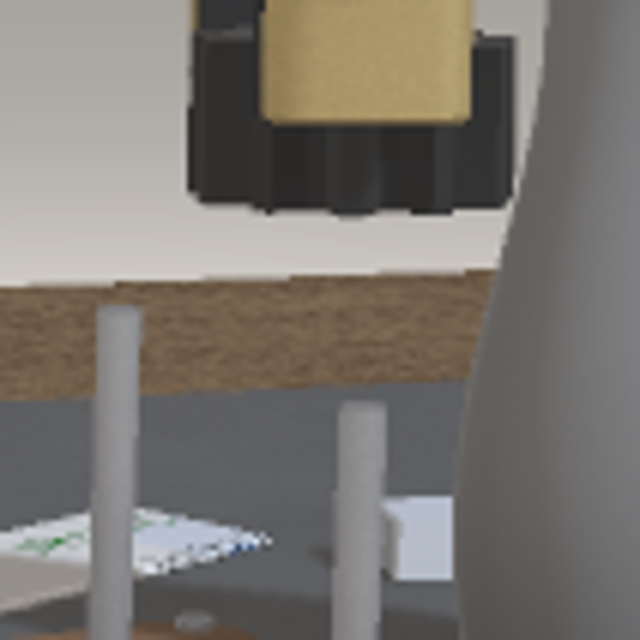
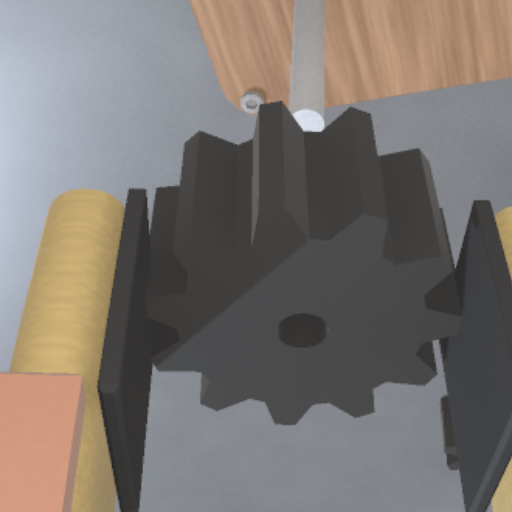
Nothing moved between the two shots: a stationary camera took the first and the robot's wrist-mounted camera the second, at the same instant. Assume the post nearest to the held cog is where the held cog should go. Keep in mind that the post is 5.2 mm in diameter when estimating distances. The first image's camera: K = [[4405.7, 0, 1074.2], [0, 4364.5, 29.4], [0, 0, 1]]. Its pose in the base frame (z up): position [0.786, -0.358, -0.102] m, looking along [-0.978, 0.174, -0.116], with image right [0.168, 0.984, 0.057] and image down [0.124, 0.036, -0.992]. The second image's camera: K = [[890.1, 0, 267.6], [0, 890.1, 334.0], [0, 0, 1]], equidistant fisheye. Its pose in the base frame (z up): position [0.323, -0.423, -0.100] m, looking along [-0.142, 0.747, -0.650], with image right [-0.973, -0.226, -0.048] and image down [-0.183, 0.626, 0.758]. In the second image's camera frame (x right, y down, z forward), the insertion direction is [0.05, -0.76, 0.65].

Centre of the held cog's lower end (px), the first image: [351, 198]
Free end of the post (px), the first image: [363, 405]
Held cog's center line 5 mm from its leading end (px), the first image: [352, 153]
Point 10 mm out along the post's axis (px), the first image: [367, 316]
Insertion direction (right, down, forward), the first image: [-0.06, 0.99, 0.12]
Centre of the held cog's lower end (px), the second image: [298, 220]
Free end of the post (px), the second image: [306, 124]
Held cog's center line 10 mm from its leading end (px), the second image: [300, 278]
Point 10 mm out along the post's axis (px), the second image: [305, 167]
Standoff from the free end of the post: 23.4 mm
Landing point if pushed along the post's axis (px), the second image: [301, 110]
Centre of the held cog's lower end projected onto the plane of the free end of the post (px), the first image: [343, 407]
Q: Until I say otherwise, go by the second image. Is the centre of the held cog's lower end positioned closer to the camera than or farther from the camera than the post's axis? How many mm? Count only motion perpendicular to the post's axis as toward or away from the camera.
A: 2.4 mm closer
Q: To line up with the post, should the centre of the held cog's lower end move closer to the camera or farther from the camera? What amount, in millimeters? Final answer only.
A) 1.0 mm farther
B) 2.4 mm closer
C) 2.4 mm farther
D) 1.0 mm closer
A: C
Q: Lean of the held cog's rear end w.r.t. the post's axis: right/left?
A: Right
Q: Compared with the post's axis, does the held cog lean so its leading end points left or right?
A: Left
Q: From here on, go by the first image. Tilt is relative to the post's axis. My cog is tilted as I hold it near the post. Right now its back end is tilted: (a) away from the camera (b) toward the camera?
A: a
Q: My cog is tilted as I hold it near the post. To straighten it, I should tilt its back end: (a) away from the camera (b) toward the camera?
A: b
